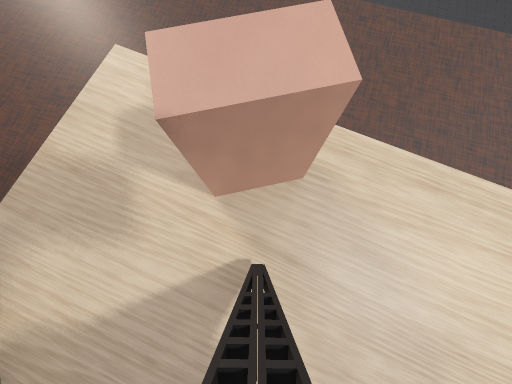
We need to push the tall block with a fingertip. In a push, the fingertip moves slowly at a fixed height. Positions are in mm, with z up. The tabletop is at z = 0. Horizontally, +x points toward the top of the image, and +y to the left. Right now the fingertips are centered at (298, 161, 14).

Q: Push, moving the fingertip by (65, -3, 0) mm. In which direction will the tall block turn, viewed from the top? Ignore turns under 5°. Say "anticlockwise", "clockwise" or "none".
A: anticlockwise
